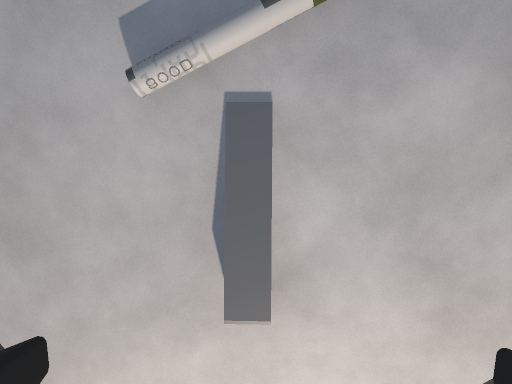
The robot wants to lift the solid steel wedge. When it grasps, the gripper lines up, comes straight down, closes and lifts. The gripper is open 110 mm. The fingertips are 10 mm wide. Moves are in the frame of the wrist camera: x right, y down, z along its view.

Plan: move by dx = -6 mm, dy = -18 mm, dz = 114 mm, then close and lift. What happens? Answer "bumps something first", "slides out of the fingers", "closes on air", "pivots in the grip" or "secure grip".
secure grip

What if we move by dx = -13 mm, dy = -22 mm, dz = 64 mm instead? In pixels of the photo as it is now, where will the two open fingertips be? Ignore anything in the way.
(102, 236) and (363, 240)

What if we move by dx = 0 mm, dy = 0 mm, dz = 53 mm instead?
(124, 294) and (405, 300)

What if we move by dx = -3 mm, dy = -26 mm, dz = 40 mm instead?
(101, 232) and (411, 237)

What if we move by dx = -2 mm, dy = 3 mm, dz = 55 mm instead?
(121, 300) and (397, 306)

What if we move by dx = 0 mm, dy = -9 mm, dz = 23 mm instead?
(88, 292) and (446, 300)
